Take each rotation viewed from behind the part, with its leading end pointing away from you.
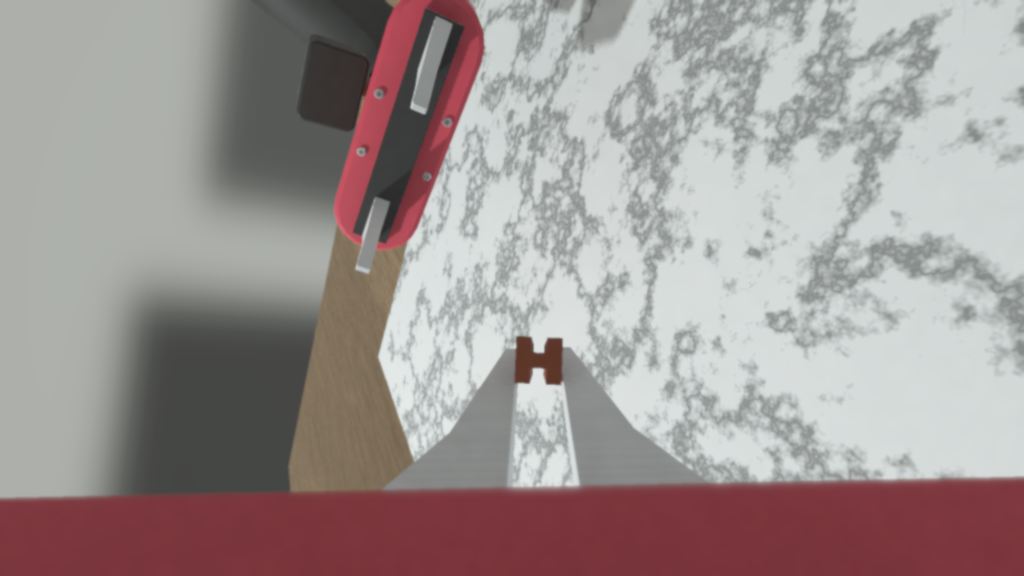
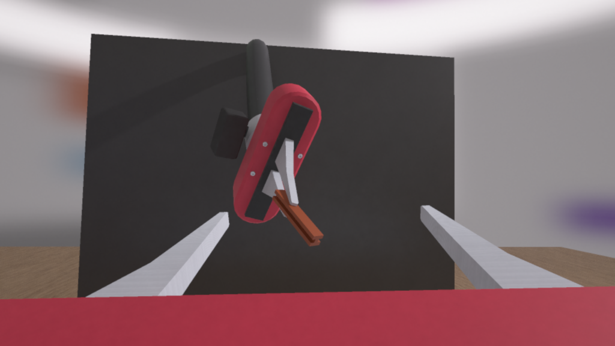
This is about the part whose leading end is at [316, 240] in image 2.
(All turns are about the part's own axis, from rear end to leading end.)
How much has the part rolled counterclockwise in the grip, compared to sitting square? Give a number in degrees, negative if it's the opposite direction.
-4
